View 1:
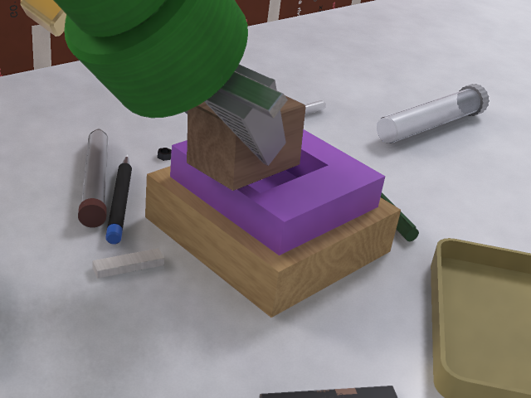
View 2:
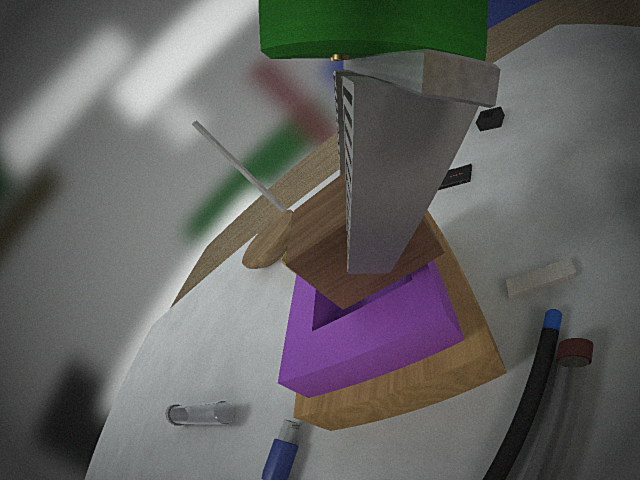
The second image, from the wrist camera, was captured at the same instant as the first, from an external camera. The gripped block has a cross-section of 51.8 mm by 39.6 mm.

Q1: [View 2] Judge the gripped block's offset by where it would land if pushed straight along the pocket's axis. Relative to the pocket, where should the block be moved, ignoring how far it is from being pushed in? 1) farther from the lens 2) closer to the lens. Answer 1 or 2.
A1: 1

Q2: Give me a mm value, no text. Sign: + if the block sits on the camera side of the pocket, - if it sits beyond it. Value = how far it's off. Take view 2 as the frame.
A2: 9

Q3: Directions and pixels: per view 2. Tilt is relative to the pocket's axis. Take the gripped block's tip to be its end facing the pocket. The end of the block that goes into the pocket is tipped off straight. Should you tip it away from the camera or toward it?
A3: toward

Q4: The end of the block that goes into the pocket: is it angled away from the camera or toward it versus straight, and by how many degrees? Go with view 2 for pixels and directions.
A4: Away from the camera, 3°
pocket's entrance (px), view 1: (269, 161)
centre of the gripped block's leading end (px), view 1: (243, 164)
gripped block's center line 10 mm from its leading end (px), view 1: (244, 149)
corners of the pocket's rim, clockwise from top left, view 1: (208, 158), (277, 134), (328, 165), (260, 193)
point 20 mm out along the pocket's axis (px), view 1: (273, 132)
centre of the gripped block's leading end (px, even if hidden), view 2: (384, 254)
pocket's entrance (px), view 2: (355, 276)
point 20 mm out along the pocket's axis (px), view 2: (331, 252)
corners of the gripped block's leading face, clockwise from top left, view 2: (341, 255), (417, 206), (442, 254), (345, 308)
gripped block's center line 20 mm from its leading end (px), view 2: (360, 228)
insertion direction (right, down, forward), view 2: [0.65, 0.64, 0.40]
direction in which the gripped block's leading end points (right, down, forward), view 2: [0.66, 0.61, 0.45]
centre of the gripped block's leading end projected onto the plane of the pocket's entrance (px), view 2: (388, 259)
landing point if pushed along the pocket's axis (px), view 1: (243, 170)
